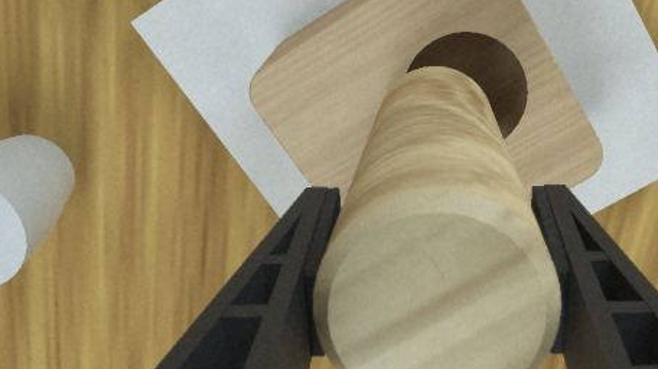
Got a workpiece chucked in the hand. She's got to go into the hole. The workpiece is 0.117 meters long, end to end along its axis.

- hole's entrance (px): [465, 94]
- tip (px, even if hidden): [435, 122]
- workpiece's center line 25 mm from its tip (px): [435, 144]
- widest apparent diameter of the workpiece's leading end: 99 px
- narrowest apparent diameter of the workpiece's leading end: 97 px
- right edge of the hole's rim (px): [527, 90]
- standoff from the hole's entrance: 3.5 mm
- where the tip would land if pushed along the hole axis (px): [435, 118]
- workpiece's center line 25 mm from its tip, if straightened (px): [435, 156]
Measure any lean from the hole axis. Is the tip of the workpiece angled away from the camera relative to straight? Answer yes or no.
yes
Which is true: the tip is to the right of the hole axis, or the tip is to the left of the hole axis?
left
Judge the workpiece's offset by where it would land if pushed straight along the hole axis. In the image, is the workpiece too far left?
Yes
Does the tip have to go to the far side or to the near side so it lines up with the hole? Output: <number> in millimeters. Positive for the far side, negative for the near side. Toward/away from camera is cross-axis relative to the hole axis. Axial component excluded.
-5.9
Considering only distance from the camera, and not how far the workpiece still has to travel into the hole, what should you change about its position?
Move it closer to the camera
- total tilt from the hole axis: 6.9 deg
